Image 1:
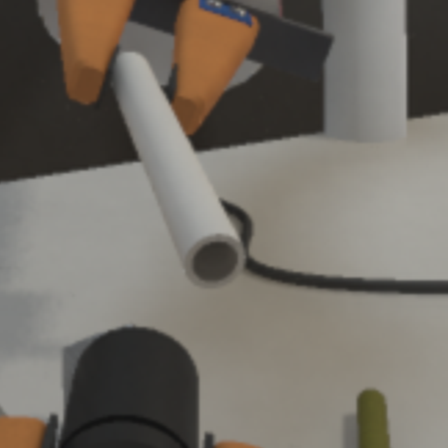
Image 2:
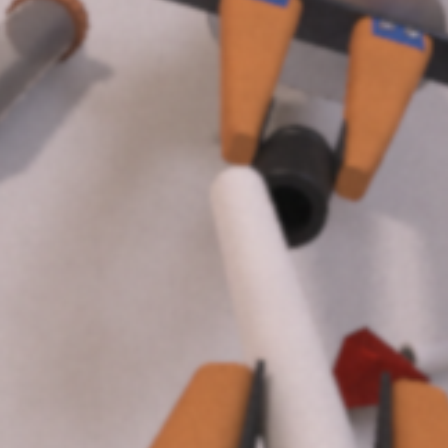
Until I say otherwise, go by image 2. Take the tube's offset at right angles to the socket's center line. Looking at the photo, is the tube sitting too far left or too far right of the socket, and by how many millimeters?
Too far left, 9.2 mm

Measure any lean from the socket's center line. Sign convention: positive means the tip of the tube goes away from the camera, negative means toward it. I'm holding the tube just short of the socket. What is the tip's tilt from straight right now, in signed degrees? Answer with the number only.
5

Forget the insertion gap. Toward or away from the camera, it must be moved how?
Away from the camera

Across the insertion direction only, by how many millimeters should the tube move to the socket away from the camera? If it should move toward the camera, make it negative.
+10.0 mm

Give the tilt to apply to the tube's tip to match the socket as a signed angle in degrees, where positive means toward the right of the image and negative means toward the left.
+15°

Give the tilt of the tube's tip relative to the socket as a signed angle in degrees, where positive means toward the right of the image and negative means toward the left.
-15°

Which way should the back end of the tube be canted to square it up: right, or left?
It should be canted left.
